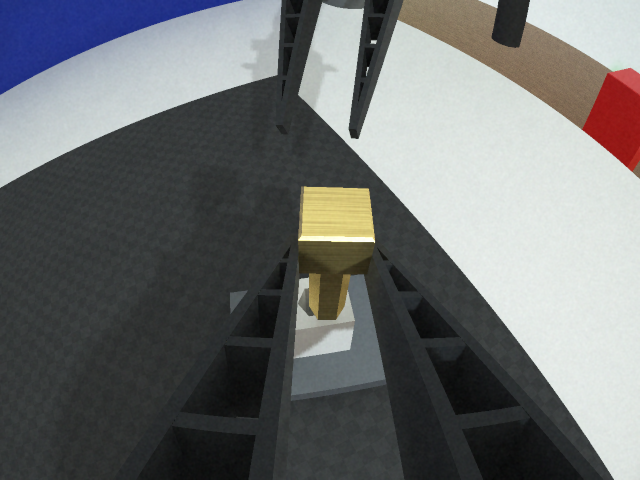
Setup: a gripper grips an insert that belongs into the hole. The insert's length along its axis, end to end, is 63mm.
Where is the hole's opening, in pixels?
(315, 300)
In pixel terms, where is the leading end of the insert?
(326, 306)
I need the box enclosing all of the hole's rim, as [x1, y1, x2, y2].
[298, 286, 333, 315]
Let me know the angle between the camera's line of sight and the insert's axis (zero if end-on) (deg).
28 degrees
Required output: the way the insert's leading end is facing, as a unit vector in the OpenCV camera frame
[-0.03, 0.62, 0.79]
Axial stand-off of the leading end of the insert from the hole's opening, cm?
1.1 cm
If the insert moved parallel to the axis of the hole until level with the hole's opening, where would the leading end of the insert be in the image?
(326, 316)
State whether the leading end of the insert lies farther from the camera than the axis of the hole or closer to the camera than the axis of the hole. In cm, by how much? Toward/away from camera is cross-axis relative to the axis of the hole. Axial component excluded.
Closer, 0.9 cm
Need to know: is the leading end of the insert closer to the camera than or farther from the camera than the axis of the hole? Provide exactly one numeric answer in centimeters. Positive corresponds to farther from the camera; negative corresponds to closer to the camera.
-0.9
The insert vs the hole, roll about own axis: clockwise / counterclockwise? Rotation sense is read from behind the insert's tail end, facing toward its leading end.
Clockwise
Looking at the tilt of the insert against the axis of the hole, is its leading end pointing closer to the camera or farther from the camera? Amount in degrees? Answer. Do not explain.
0 degrees
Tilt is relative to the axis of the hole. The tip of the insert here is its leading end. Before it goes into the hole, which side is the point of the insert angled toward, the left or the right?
It's angled toward the left.
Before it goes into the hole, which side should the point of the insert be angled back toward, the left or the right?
It should be angled back toward the right.
